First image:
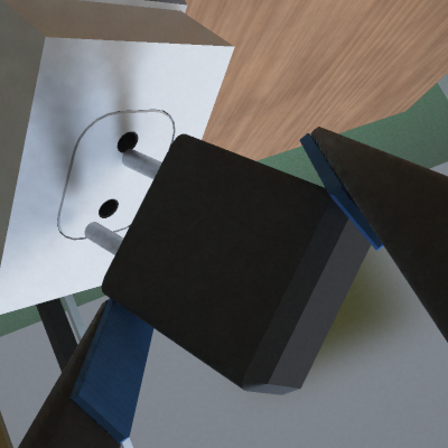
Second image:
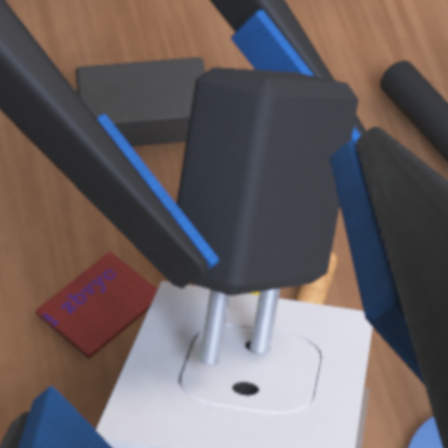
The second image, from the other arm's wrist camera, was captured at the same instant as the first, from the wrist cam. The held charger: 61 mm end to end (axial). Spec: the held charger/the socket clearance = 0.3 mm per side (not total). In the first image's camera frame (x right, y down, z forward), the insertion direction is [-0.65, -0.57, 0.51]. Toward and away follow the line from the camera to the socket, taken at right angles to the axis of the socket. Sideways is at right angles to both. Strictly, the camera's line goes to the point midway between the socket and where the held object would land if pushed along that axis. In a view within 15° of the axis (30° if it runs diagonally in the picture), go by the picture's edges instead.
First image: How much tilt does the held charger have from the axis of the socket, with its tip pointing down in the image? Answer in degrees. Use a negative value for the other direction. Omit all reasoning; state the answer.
12
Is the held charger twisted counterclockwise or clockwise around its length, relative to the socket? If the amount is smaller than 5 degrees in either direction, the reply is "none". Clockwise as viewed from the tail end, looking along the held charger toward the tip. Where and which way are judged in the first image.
Clockwise
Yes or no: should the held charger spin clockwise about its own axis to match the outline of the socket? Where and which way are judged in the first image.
No
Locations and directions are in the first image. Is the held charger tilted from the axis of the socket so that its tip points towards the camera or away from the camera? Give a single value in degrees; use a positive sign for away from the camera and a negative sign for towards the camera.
8
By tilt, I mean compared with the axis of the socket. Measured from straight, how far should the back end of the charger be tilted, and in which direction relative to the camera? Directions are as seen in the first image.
8°, away from the camera
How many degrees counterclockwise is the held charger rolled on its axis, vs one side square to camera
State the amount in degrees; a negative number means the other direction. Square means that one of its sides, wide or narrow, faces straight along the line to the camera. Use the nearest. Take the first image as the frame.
2
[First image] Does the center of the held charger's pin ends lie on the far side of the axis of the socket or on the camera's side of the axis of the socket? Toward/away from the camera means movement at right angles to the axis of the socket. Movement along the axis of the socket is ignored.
Camera's side
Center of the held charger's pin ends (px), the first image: (109, 193)
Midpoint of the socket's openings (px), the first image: (117, 176)
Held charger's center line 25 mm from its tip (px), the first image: (183, 232)
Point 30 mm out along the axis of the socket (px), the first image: (195, 252)
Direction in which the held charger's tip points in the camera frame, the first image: [-0.73, -0.34, 0.59]
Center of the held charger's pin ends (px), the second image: (234, 357)
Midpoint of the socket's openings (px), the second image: (251, 366)
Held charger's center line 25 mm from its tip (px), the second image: (253, 244)
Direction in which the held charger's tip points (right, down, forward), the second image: [-0.16, 0.97, 0.18]
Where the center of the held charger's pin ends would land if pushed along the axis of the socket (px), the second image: (233, 369)
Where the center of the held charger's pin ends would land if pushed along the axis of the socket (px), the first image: (102, 186)
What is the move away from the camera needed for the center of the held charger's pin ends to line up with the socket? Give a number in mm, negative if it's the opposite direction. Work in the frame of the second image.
2
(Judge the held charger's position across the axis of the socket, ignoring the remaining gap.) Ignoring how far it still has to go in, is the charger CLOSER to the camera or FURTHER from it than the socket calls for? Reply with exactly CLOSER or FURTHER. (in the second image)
CLOSER
